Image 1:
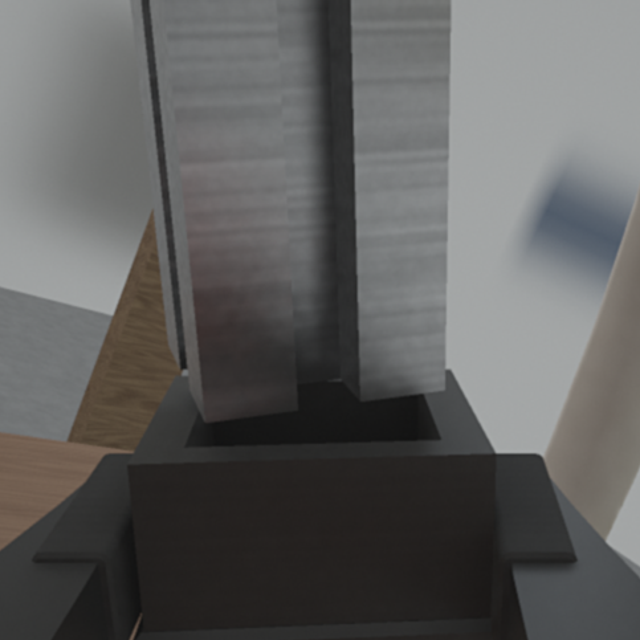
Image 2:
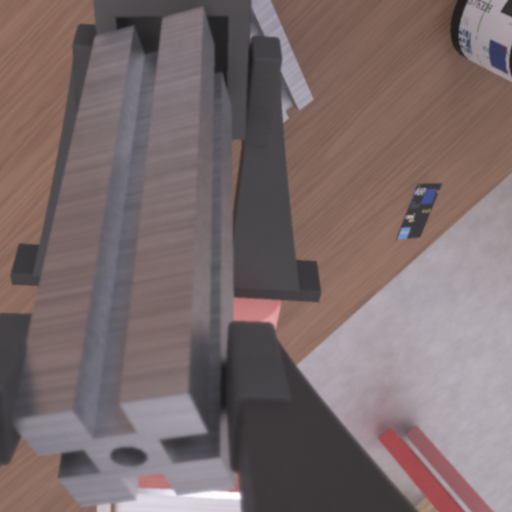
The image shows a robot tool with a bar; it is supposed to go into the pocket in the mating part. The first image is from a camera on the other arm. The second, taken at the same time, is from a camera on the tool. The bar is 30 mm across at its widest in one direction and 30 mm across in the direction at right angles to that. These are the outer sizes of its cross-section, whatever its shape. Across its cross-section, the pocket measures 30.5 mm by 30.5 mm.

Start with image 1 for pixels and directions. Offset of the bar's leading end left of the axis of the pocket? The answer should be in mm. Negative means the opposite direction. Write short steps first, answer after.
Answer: Leading end at (298, 366), pocket at (314, 409)
Gap along the axis ≈ 5.4 mm
Pushed straight in, it lands at (299, 405)
Its miss has a component of 14.3 px left
Scale that way ≈ 7.5 px/mm
Offset = 14.3 / 7.5 = 1.9 mm
Final answer: +1.9
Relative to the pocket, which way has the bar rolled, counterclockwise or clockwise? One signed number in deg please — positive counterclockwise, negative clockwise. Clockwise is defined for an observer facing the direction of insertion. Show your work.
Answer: Across its leading end, its midline runs from (184, 380) to (404, 353)
Matched to the pocket, that would run from (184, 369) to (410, 362)
So it's rolled about 15° counterclockwise
Final answer: +15
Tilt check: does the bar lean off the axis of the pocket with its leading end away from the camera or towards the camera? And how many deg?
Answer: Away, 7°
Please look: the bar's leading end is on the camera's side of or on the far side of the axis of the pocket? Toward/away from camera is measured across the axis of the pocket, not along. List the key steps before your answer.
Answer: Image 1: leading end at (298, 366), pocket at (314, 409)
Image 2: leading end at (165, 72), pocket at (173, 72)
Let g be the gap along the axis, d the offset away from image 1's camera, and s the offset to the right in image 1
s ≈ -1.9 mm
In image 1 it looks 5.8 mm out along the axis: 0.96 g + 0.27 d = 5.8
In image 2 it looks 0.4 mm out along the axis: 0.39 g - 0.91 d - 0.13 s = 0.4
Solving: g = 5.4 mm, d = 2.2 mm
Final answer: Far side
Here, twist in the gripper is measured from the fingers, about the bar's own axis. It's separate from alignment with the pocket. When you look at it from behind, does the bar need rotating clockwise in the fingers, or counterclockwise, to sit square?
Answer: clockwise
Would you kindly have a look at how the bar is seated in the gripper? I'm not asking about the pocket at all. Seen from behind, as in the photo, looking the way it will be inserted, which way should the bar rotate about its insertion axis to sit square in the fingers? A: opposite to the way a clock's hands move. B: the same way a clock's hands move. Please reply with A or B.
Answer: B
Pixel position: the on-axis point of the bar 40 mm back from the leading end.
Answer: (281, 38)
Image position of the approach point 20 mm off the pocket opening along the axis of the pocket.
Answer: (309, 256)
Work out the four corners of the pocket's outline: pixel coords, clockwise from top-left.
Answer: (209, 383), (417, 378), (441, 440), (184, 447)
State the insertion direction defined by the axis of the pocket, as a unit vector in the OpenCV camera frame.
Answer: [0.01, 0.94, 0.34]
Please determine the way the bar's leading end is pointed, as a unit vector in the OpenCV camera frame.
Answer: [0.01, 0.90, 0.44]
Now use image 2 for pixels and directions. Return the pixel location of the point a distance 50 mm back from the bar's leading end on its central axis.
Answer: (154, 186)
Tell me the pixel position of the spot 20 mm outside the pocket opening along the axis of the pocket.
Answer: (170, 103)
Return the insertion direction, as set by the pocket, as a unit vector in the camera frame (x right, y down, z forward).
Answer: [0.02, -0.69, 0.72]
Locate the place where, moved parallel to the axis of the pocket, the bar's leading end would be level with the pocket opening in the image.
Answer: (166, 64)
